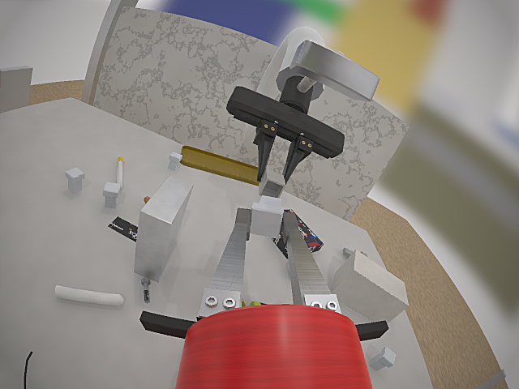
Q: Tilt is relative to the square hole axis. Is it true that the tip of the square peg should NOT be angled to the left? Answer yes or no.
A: no
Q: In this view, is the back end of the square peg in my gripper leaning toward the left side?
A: Yes
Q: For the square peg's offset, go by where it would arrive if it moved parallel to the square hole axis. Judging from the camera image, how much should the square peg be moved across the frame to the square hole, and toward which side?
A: 3 mm toward the right
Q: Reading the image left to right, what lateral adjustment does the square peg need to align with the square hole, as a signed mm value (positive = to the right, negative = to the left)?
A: +3 mm
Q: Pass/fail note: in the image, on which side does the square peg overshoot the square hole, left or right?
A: Left
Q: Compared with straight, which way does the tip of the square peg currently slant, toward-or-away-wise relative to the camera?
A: Away from the camera
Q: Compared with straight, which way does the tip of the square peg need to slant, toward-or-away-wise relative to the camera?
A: Toward the camera
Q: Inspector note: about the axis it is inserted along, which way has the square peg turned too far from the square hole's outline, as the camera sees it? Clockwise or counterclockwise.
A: counterclockwise
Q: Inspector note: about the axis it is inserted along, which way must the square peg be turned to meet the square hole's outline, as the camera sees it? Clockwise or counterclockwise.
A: clockwise
